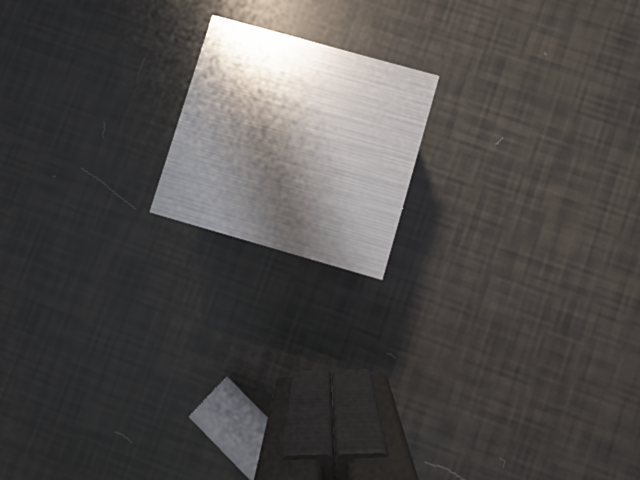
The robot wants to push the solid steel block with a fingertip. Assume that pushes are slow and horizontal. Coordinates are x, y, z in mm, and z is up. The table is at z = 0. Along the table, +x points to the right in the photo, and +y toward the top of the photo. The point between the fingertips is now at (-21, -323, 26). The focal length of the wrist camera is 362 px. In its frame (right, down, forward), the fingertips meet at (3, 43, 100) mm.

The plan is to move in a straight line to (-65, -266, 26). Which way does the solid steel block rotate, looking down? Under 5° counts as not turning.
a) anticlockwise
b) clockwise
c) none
b

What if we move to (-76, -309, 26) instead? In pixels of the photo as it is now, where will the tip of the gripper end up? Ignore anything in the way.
(135, 342)

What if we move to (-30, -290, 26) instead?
(298, 275)
